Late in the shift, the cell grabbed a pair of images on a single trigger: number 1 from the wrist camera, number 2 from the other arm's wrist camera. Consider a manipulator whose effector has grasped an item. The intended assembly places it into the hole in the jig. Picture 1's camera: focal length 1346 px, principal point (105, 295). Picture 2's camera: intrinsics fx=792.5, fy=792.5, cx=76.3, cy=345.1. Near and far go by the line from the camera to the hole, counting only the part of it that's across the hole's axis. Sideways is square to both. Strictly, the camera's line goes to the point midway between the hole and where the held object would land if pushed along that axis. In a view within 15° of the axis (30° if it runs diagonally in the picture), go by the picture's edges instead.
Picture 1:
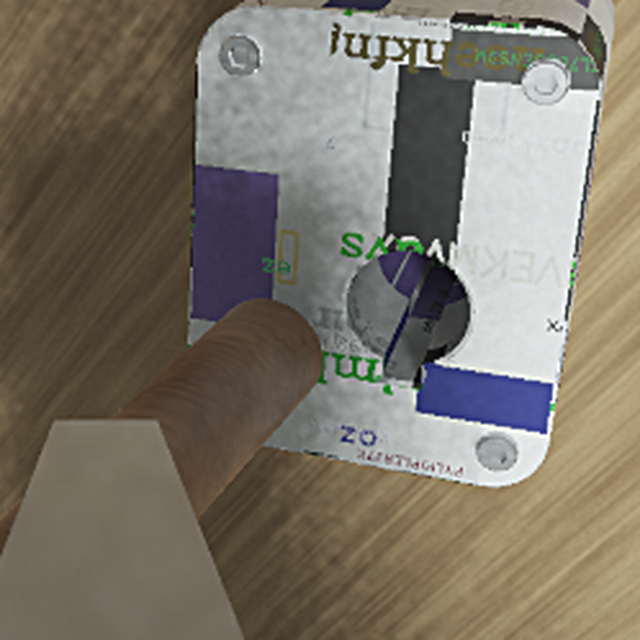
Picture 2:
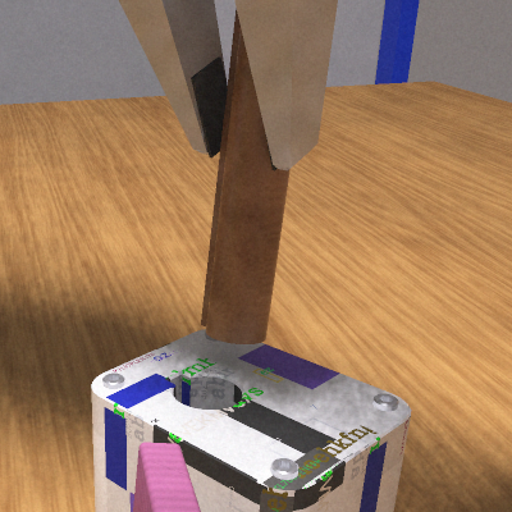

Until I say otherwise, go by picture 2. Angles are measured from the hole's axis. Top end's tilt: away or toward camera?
away
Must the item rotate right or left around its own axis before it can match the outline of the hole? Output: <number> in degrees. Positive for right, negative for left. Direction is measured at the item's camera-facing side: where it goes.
0
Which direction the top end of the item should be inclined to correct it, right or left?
It should be inclined to the left.
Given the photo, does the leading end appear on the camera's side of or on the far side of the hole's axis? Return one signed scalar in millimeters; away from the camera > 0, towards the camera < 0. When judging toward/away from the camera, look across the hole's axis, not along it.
14.0
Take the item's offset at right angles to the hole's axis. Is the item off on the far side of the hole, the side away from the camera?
Yes
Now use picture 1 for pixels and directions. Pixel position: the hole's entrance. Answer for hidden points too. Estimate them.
(406, 310)
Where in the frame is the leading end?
(269, 350)
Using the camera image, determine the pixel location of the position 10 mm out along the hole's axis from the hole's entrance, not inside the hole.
(391, 344)
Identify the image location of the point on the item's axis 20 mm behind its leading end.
(193, 427)
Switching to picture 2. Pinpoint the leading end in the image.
(235, 334)
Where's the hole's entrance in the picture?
(207, 390)
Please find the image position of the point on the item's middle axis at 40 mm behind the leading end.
(259, 147)
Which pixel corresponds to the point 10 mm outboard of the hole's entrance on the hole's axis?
(209, 347)
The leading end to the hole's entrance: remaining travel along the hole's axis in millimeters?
6.6 mm
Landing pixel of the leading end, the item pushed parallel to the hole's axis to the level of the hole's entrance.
(234, 361)
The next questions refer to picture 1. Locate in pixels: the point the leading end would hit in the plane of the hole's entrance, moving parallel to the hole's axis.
(283, 329)
